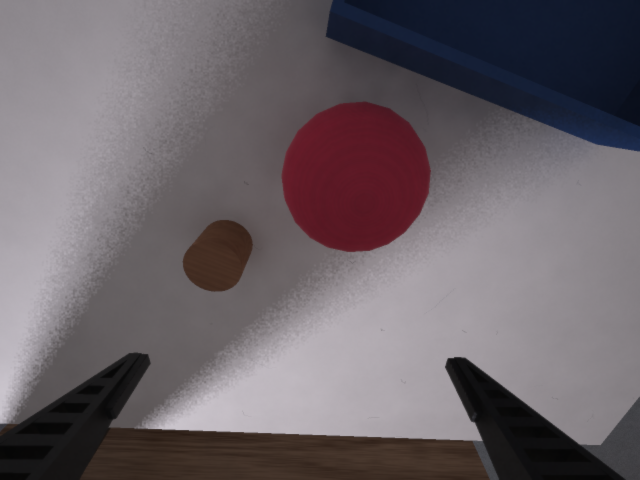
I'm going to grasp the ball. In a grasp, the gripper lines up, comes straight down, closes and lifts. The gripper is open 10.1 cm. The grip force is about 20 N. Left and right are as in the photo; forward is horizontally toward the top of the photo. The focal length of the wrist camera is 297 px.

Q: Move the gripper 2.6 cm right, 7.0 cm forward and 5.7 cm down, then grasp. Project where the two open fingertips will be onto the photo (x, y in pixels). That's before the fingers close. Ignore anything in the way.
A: [242, 122] and [484, 130]

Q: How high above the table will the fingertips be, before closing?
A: 5.0 cm

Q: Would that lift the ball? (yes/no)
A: no

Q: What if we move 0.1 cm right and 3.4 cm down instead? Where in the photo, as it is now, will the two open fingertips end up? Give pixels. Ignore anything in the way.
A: [192, 296] and [418, 300]

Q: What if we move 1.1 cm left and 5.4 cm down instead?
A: [182, 273] and [382, 277]

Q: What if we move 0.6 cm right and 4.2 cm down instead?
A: [209, 286] and [423, 290]

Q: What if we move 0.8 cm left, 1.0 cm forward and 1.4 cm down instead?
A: [140, 308] and [413, 313]

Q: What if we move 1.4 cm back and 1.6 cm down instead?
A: [178, 353] and [424, 356]

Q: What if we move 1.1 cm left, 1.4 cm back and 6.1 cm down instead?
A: [192, 288] and [377, 292]

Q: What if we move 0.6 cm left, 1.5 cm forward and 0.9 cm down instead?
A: [135, 304] and [428, 310]
